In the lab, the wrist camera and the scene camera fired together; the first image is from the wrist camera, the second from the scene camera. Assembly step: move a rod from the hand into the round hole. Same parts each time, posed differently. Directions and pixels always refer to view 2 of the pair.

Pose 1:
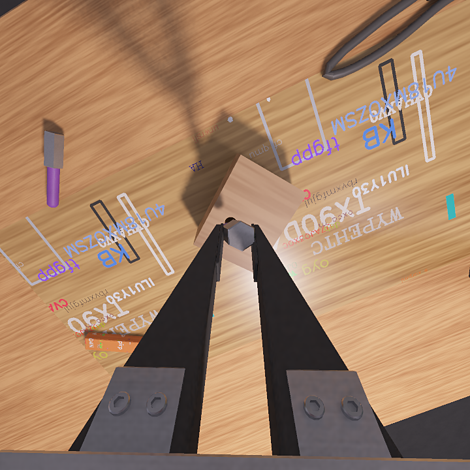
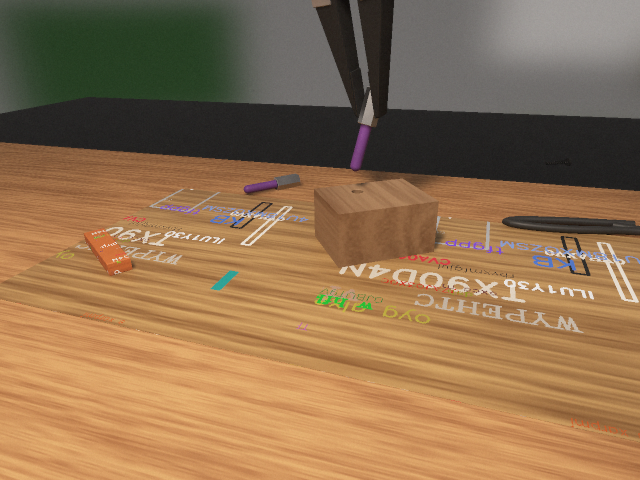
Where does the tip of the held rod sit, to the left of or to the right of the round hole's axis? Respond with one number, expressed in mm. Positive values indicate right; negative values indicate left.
-2.7
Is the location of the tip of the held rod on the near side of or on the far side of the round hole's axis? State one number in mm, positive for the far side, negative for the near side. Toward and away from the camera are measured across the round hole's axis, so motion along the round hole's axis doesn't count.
2.7
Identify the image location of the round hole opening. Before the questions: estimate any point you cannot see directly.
[357, 191]

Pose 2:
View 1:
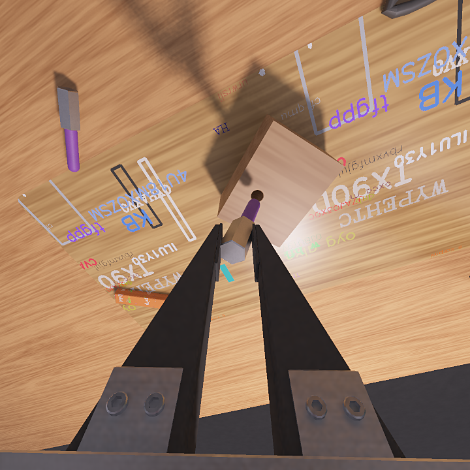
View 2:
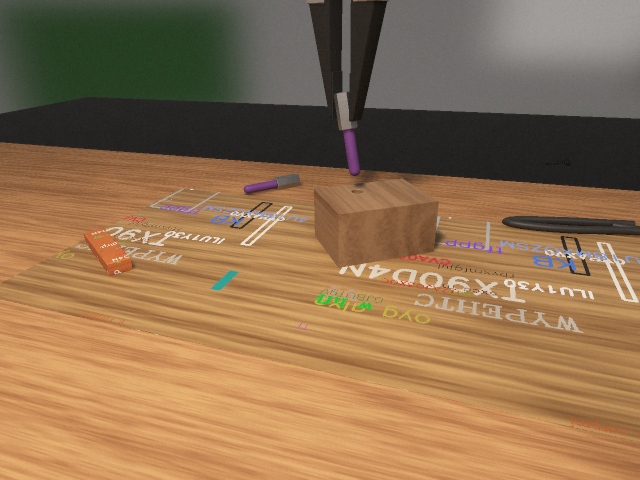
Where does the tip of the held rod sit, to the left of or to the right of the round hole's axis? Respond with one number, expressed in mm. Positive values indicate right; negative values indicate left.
-1.8
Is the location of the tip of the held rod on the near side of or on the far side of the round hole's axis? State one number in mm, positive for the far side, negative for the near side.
1.5
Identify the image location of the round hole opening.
[357, 191]

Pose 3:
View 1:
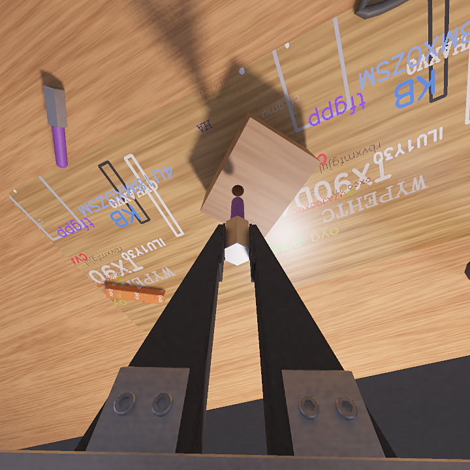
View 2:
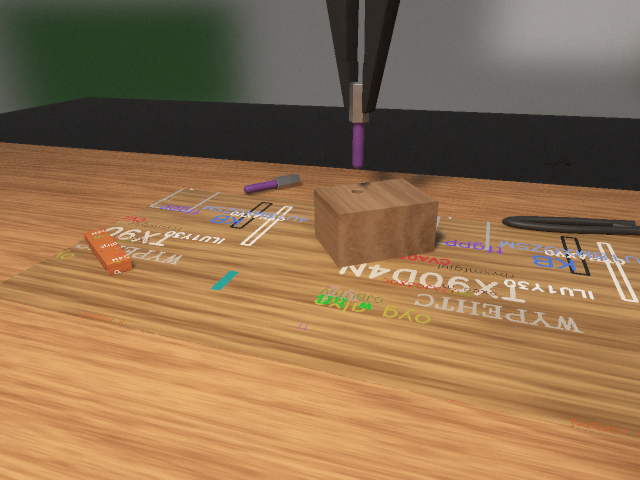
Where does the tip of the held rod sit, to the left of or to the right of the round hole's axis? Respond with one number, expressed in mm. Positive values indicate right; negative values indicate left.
0.0
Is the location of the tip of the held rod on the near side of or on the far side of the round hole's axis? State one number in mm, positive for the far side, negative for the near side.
0.0
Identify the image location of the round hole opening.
[357, 191]

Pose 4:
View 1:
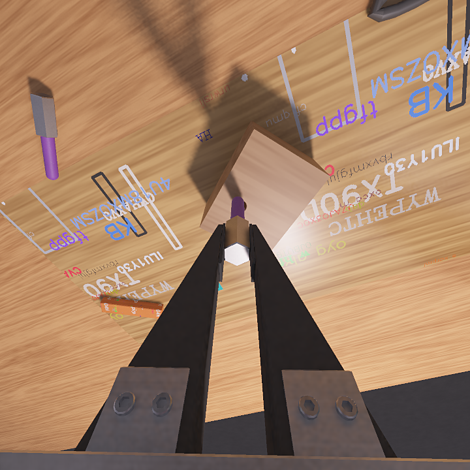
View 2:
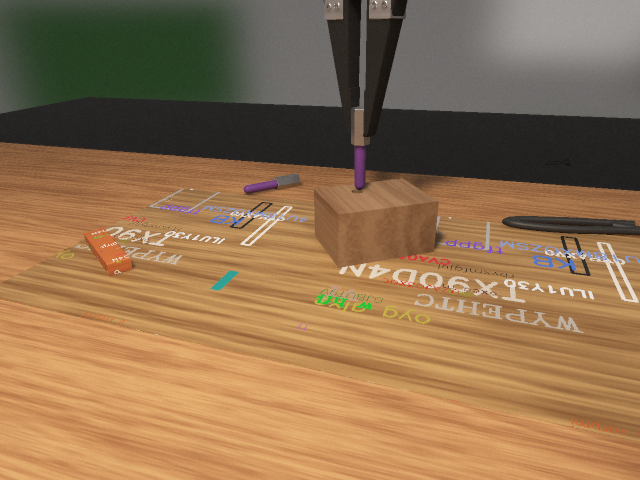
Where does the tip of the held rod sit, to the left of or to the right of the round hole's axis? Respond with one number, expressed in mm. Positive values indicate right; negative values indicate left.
1.7
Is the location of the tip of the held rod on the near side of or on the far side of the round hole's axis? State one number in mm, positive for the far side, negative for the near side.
4.7
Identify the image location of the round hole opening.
[357, 191]
